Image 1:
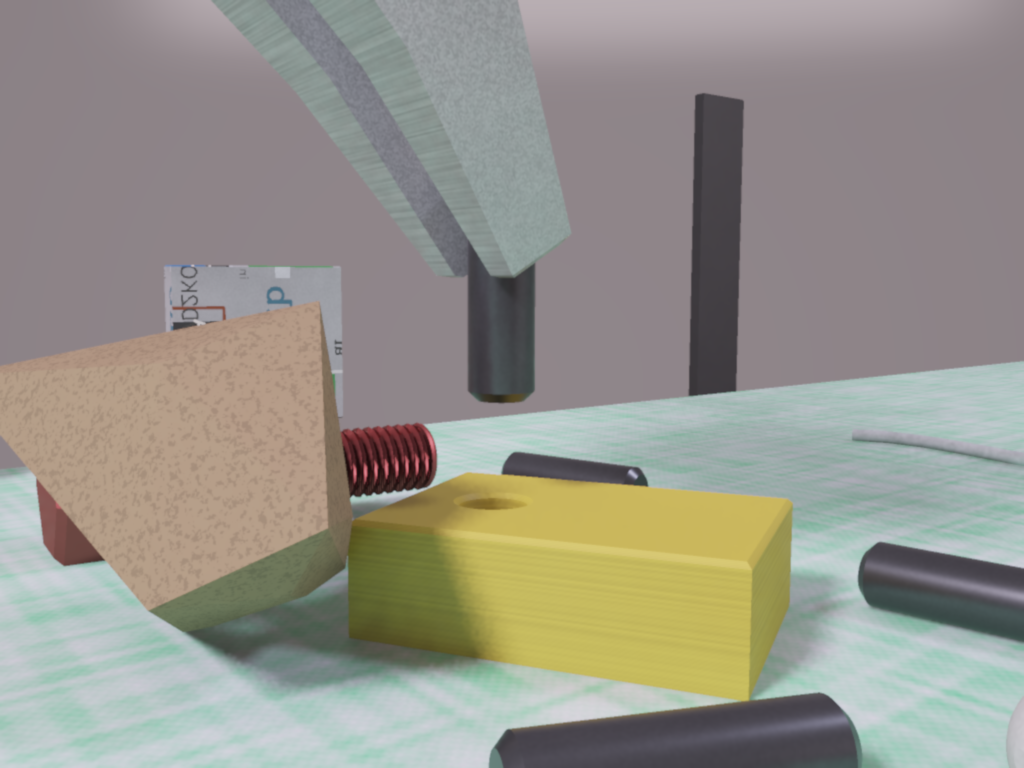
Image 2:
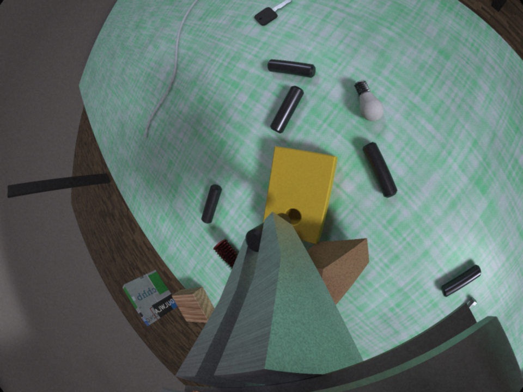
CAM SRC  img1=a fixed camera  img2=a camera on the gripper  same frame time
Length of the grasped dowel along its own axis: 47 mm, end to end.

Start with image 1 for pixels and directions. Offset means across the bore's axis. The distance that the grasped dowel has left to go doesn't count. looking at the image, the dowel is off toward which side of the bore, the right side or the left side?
the right side

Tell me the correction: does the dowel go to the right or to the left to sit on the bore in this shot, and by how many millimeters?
To the left, 1.6 millimeters
